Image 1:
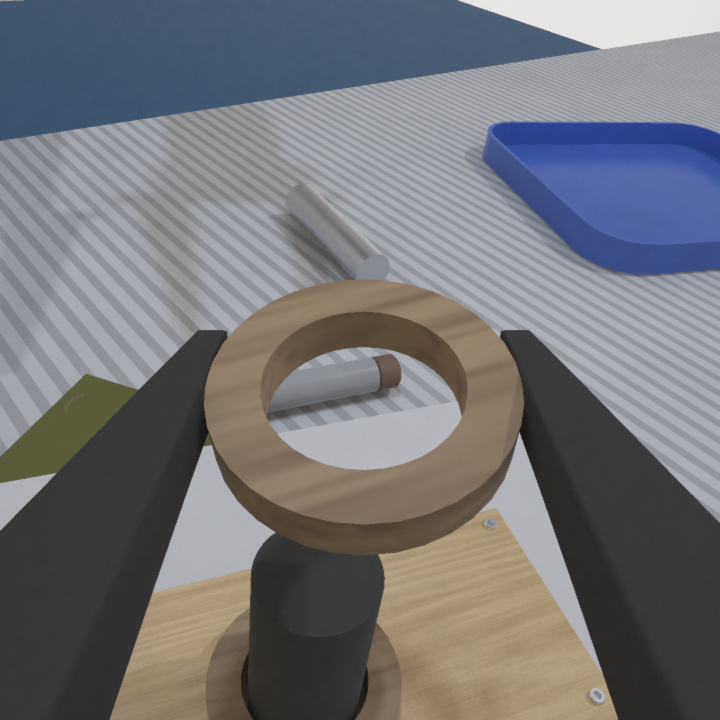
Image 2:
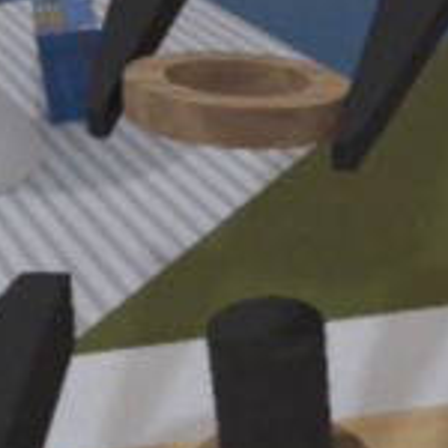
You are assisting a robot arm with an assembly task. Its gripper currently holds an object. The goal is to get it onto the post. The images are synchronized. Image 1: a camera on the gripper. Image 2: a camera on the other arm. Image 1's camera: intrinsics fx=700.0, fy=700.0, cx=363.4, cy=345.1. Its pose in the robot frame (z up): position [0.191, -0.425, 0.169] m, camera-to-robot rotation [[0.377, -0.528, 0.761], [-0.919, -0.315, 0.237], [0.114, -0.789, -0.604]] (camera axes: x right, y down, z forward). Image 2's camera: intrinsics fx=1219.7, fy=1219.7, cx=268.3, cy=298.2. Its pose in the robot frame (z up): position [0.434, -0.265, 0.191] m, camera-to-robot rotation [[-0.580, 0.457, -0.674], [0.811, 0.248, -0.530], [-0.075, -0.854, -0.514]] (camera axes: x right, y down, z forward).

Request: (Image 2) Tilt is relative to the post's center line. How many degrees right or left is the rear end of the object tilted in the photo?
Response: 9° right.

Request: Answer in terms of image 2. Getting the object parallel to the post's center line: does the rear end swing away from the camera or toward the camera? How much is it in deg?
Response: toward, 6°

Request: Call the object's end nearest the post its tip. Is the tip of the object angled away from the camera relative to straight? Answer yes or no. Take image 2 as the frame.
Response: no

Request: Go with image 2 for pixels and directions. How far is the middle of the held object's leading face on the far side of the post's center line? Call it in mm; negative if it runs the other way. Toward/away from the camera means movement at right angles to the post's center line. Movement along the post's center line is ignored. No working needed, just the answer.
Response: +5

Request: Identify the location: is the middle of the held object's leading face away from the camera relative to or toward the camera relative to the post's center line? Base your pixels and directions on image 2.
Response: away

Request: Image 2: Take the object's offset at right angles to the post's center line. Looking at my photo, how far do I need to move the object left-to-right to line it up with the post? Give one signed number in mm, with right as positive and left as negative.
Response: +2 mm

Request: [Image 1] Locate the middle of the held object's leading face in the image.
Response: (363, 417)

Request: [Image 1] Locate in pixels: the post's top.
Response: (318, 574)

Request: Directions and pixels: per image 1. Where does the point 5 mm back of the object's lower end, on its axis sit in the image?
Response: (363, 395)

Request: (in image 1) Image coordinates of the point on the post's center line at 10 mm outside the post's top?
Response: (322, 541)

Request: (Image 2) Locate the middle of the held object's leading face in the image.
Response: (235, 116)

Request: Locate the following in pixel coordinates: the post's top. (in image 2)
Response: (265, 327)

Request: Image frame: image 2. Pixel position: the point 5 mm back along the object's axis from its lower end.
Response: (237, 91)

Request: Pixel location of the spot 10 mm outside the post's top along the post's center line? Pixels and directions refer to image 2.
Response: (261, 286)

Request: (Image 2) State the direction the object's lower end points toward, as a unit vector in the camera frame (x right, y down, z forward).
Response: [-0.07, 0.91, 0.41]

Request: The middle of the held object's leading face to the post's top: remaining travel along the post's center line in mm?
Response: 45 mm

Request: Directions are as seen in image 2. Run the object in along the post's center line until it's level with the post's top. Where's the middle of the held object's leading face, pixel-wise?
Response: (254, 314)

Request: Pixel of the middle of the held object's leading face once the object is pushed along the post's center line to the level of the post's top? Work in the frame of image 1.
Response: (335, 597)

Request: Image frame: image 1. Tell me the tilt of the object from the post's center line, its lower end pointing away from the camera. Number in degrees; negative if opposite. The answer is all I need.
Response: +9

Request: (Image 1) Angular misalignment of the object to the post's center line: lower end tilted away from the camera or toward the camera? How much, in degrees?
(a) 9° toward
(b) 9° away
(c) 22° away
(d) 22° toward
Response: b
